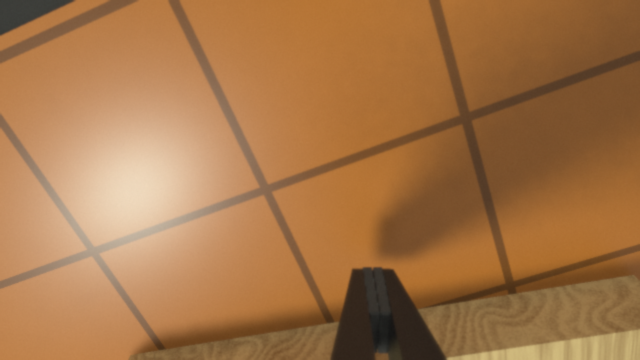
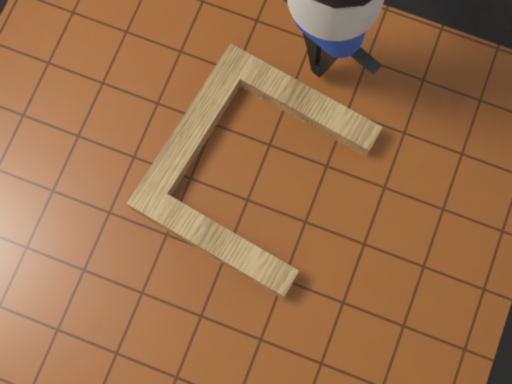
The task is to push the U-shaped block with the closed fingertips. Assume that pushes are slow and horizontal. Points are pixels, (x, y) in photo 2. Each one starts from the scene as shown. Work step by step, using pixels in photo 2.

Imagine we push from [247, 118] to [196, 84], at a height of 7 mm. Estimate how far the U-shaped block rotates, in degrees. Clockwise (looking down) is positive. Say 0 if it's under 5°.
Center of mass: [238, 157]
Looking along the push, its line passes 34 mm right of the center of mass.
Pushing on the right turns it counterclockwise.
Answer: -12

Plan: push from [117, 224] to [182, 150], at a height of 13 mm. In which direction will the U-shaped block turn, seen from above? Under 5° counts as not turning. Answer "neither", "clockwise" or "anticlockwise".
Center of mass: [238, 157]
Looking along the push, its line passes 40 mm left of the center of mass.
Pushing on the left turns it clockwise.
Answer: clockwise

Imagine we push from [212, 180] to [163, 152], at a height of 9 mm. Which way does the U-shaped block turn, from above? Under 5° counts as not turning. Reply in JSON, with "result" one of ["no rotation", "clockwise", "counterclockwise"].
Center of mass: [238, 157]
Looking along the push, its line passes 29 mm left of the center of mass.
Pushing on the left turns it clockwise.
Answer: {"result": "clockwise"}
